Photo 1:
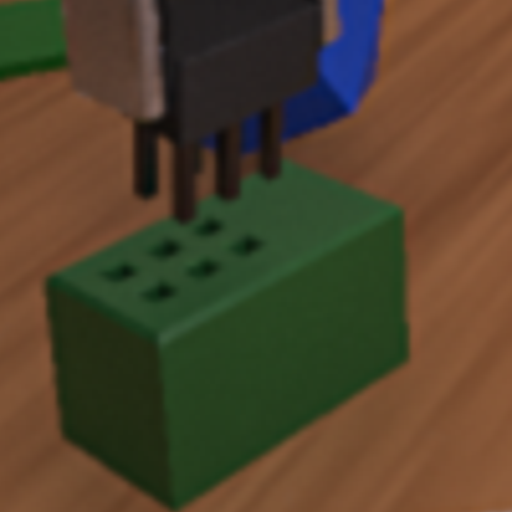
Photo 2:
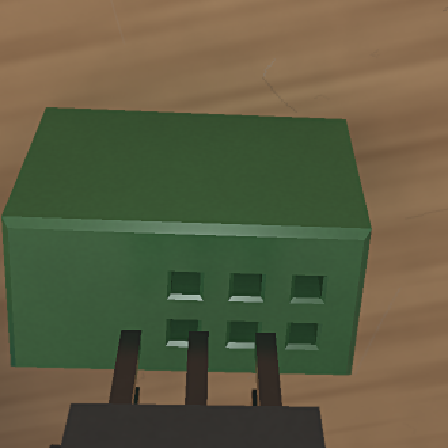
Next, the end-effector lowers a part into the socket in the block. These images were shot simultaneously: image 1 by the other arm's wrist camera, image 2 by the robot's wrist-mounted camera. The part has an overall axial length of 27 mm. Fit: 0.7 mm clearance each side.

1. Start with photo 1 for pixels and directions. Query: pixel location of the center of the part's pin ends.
(208, 184)
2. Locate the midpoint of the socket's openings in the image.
(182, 257)
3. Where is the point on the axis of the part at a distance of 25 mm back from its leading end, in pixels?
(209, 25)
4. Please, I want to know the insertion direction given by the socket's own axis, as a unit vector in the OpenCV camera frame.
[0.05, 0.95, 0.32]
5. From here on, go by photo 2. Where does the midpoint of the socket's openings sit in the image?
(245, 311)
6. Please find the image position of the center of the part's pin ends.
(196, 368)
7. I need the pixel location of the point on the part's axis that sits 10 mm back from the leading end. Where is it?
(194, 435)
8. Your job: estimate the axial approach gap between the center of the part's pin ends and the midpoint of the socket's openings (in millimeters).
8.8 mm
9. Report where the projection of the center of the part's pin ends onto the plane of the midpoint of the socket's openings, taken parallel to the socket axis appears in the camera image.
(199, 312)
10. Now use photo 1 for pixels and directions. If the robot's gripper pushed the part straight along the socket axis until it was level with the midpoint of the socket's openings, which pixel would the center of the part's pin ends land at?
(212, 240)
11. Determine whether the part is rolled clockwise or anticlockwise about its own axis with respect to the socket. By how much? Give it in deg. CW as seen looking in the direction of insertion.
0°
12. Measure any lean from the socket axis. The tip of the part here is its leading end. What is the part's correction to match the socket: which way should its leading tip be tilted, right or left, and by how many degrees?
Right, 4 degrees
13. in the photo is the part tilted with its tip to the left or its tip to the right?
left
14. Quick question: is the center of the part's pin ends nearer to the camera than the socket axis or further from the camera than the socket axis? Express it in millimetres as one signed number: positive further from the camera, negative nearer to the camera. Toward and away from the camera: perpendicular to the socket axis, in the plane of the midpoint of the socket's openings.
+4.0
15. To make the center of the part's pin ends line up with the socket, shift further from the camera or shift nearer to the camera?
Nearer
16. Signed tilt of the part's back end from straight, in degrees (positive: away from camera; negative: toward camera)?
-6°
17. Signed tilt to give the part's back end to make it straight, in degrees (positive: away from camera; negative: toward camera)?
+6°
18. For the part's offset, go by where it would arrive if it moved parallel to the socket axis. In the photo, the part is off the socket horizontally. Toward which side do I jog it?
The left side
